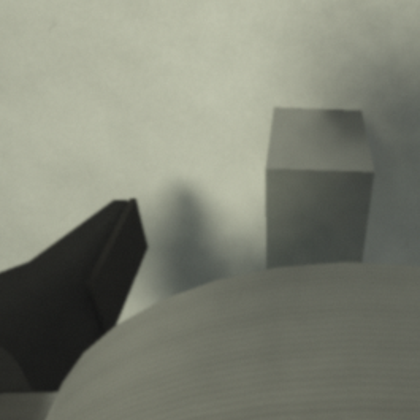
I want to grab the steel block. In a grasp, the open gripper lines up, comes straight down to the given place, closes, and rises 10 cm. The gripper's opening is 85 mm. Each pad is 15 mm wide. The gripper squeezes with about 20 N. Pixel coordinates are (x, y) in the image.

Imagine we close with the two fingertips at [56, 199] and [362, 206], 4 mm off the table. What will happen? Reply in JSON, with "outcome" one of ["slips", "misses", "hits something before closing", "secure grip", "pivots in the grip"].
{"outcome": "slips"}
